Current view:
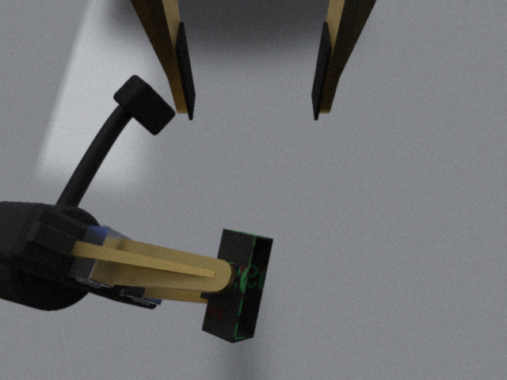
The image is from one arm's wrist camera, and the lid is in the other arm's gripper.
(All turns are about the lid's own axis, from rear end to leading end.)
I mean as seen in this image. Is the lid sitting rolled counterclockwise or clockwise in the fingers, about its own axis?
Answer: counterclockwise
